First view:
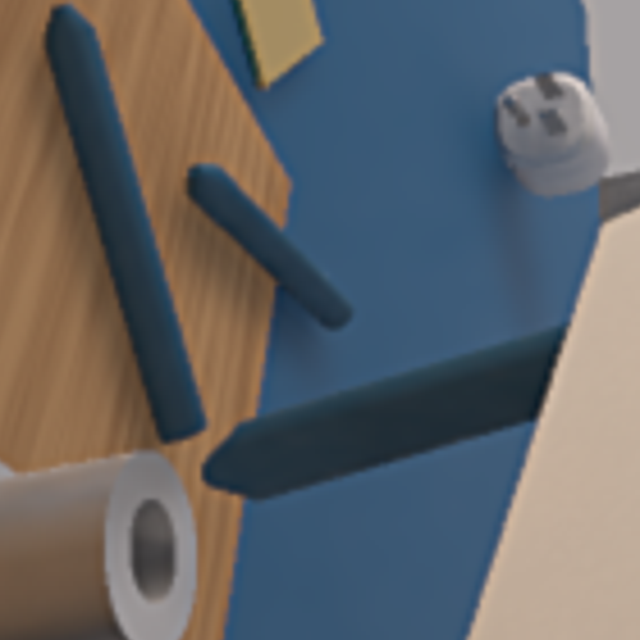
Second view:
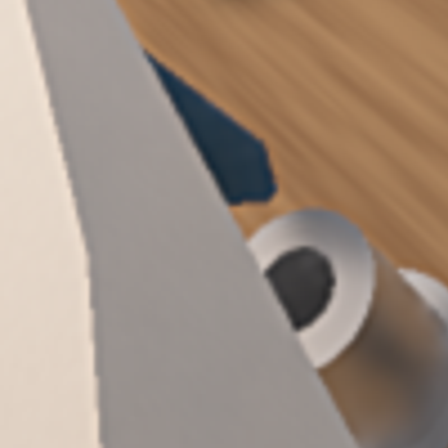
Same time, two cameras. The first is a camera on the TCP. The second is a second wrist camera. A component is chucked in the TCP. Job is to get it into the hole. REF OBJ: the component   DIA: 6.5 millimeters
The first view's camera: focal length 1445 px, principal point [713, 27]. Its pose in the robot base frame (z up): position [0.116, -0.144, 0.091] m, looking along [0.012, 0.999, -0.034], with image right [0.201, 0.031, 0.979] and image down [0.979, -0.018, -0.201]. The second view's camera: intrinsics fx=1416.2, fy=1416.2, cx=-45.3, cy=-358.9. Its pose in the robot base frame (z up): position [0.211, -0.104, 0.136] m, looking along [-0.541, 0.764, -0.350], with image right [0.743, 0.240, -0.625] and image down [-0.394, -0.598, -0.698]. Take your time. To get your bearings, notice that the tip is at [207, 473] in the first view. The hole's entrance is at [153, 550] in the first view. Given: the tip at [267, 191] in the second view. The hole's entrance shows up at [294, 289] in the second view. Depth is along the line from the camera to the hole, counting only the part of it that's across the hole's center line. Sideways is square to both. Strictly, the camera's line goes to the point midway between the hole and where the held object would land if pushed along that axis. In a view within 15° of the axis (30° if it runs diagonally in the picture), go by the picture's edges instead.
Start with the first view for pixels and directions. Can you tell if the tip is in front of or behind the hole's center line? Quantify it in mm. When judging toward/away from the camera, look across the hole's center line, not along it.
7.9 mm behind
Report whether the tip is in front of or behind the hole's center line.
Behind
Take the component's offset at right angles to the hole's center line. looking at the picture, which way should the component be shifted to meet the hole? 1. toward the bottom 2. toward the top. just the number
1
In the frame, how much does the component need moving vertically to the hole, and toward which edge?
4.9 mm, toward the bottom edge
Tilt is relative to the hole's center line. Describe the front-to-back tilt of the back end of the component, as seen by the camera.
Leaning toward the camera
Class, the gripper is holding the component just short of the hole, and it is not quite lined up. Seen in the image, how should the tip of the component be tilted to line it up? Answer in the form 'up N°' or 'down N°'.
up 5°
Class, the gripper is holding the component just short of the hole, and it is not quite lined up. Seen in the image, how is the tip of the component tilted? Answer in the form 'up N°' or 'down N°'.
down 5°
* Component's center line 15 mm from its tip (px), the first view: [380, 422]
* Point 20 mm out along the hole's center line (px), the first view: [416, 500]
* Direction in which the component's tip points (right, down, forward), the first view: [-0.95, 0.30, 0.10]
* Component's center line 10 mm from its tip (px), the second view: [193, 135]
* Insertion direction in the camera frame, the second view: [0.62, 0.70, 0.35]
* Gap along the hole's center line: 1.2 mm
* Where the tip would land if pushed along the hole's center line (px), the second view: [274, 198]
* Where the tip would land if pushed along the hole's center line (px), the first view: [193, 476]
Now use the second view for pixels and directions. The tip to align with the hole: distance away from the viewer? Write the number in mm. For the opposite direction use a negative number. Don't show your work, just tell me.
-8.3
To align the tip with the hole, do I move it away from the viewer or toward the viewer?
Toward
